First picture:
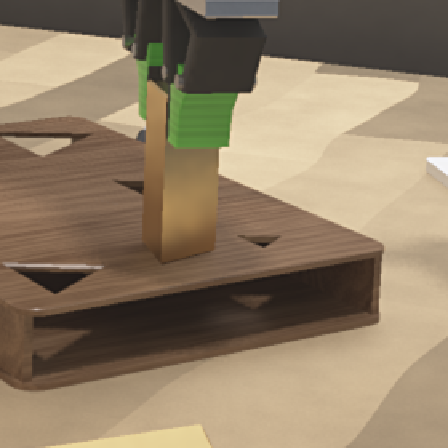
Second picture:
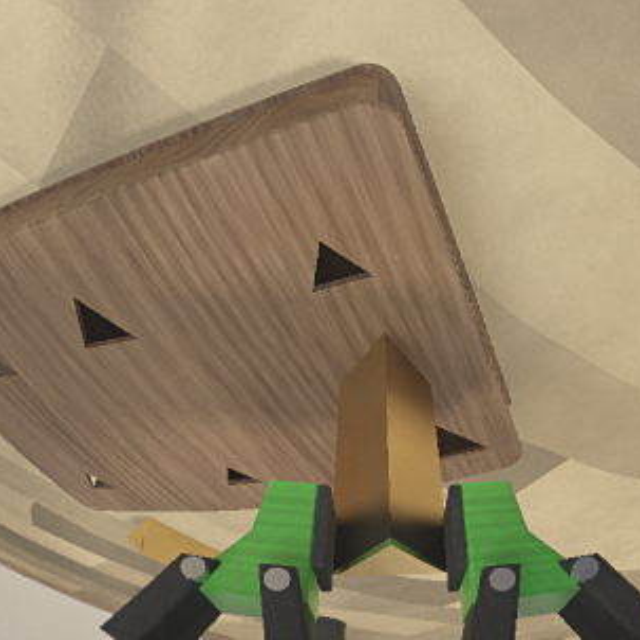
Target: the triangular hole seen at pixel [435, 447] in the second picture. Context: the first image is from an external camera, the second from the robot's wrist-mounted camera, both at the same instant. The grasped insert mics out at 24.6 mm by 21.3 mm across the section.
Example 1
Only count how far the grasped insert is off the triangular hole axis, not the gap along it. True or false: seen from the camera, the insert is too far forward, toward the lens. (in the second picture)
True
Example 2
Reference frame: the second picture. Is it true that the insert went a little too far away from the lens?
No
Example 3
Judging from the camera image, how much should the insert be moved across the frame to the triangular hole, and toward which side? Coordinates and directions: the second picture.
12.6 mm toward the right
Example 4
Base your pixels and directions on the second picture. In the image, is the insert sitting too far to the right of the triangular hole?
No
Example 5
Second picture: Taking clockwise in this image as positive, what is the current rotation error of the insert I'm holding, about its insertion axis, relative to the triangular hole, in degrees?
+19°
